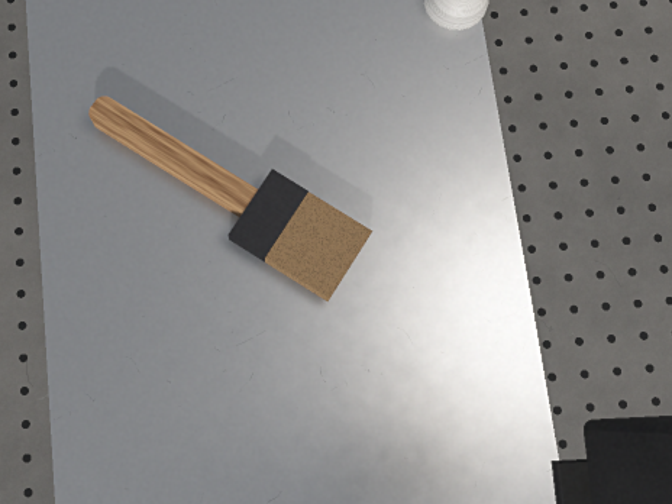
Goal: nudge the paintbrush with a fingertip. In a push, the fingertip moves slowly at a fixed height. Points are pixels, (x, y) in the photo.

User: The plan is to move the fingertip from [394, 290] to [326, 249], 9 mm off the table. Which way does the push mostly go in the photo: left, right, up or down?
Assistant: left

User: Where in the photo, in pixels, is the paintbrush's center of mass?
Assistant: [248, 202]

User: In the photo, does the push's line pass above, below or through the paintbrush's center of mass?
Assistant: Through it

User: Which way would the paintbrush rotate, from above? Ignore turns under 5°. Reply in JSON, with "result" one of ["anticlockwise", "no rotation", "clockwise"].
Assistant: {"result": "no rotation"}
